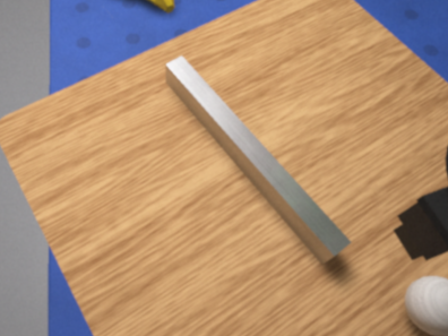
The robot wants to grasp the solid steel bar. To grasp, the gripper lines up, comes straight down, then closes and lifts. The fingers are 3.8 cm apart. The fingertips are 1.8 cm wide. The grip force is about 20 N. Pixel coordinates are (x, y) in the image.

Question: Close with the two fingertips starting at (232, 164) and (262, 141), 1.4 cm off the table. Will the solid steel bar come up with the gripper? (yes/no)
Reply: yes
